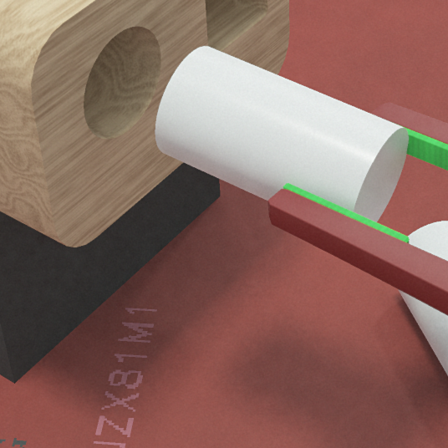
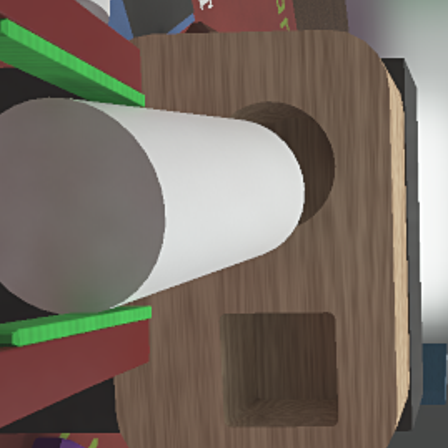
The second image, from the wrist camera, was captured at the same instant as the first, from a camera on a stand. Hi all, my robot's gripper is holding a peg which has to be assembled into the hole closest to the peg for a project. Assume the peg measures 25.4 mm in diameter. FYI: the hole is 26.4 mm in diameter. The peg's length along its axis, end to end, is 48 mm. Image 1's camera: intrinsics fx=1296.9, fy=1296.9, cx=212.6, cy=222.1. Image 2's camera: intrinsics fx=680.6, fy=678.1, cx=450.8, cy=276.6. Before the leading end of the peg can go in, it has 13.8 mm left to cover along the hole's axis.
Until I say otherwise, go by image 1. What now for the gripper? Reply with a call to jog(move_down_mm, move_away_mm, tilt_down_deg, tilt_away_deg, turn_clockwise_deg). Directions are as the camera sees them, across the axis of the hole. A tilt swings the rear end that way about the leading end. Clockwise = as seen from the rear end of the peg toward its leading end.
jog(2.1, -5.3, 0, -7, 0)
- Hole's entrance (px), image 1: (123, 83)
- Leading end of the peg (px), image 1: (187, 100)
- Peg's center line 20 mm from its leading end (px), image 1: (265, 134)
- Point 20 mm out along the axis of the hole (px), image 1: (194, 114)
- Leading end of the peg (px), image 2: (237, 189)
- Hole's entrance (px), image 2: (271, 166)
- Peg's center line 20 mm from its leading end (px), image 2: (183, 196)
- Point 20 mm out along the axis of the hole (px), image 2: (237, 158)
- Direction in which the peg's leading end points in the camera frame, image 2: [0.12, -0.17, 0.98]
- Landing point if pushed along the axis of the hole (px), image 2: (261, 192)
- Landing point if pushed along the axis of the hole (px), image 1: (139, 79)
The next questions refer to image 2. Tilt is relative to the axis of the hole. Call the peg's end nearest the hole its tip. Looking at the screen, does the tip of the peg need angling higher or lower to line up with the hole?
Lower
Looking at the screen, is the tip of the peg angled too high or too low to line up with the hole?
Too high
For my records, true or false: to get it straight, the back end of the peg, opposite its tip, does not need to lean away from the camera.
True
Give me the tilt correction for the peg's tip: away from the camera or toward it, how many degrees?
Away from the camera, 4.2°
